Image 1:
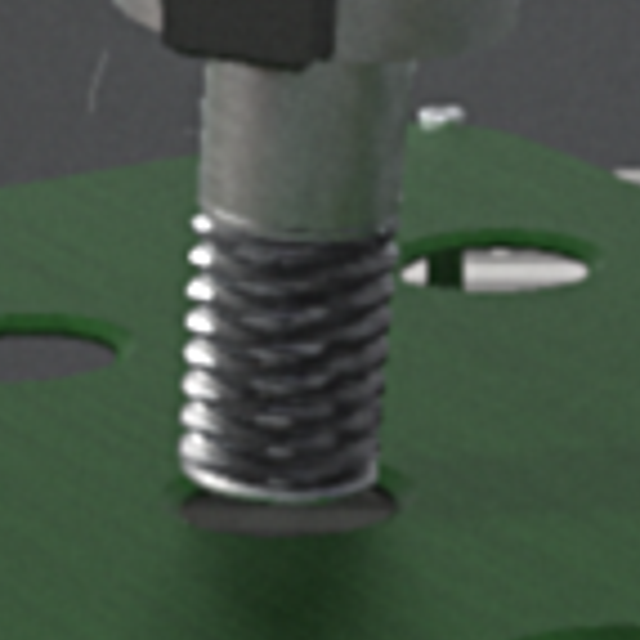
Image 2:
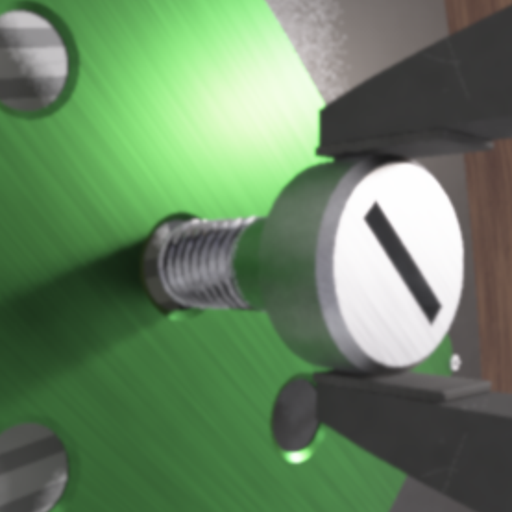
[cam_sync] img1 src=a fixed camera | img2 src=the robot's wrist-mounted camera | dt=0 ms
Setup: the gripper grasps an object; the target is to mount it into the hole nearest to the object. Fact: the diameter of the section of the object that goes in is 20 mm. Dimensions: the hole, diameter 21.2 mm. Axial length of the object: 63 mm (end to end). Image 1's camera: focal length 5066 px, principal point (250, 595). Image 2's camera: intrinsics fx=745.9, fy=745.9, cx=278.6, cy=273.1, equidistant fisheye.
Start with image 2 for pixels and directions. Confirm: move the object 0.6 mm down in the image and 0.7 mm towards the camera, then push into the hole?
No. Swing the object's rear end 6° away from the camera, pivoting on its tip. Then make that move, and push it straight in.
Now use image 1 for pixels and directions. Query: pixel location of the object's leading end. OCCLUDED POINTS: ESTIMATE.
(278, 473)
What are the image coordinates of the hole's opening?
(287, 494)
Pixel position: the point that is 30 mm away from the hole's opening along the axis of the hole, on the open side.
(278, 196)
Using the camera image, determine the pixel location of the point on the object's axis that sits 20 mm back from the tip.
(293, 278)
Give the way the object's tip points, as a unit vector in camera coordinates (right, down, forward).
[-0.07, 0.93, 0.37]
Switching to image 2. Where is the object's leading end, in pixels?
(192, 263)
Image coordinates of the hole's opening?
(183, 266)
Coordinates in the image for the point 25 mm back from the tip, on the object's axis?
(261, 264)
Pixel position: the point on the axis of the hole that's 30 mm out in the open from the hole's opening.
(278, 267)
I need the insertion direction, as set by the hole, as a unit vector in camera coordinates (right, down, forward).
[-0.74, -0.02, 0.68]
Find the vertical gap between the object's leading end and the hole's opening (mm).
2.3
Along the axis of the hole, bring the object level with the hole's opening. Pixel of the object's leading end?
(185, 263)
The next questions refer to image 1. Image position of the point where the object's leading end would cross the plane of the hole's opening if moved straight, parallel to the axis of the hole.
(278, 495)
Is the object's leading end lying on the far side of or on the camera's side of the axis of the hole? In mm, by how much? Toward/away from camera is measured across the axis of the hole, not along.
0.4 mm to the camera's side
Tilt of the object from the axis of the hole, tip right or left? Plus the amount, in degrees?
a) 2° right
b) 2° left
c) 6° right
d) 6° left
d
